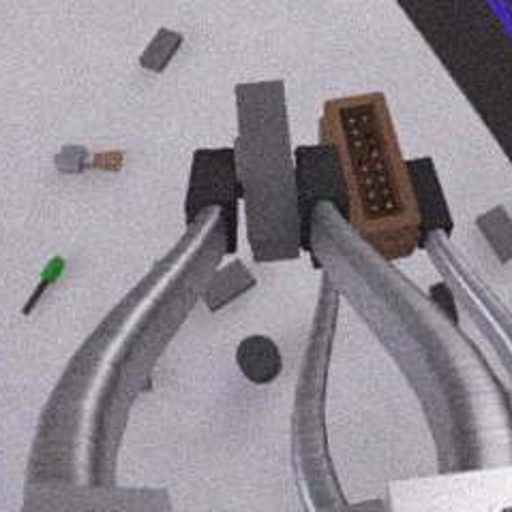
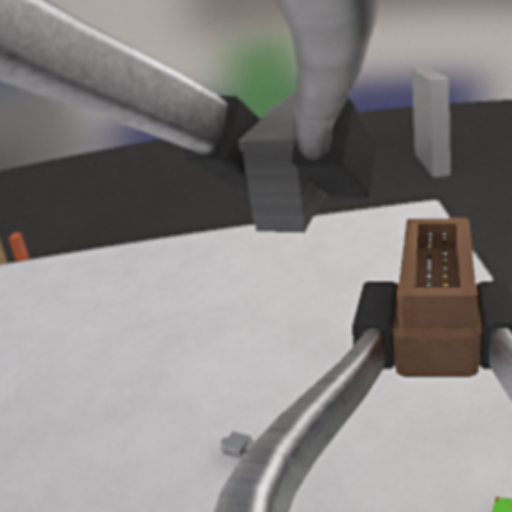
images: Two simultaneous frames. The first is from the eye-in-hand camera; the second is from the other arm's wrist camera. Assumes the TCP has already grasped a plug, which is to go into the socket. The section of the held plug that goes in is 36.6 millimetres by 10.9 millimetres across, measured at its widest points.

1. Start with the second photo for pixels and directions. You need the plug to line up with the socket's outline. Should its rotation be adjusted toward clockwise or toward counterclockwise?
It should be adjusted toward counterclockwise.

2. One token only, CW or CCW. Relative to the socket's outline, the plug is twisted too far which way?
CW

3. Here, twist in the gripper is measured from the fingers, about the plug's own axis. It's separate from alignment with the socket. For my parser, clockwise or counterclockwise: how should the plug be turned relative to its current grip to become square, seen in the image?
clockwise

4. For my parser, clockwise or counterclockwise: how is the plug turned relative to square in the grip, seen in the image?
counterclockwise

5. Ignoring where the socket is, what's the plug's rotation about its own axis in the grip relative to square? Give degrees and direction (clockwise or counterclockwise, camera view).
3° counterclockwise

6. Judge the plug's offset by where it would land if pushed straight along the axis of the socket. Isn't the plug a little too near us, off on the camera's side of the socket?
Yes

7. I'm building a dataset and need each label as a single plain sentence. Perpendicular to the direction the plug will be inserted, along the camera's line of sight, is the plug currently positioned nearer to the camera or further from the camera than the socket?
It is positioned nearer to the camera.

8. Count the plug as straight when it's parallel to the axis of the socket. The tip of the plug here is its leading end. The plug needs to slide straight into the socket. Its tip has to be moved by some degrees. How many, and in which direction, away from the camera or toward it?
3 degrees, toward the camera.

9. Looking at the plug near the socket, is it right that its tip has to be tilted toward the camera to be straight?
Yes

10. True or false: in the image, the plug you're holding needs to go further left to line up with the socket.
False

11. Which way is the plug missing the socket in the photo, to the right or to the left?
It's missing it to the left.

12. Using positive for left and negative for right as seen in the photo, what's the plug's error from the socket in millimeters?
+32 mm
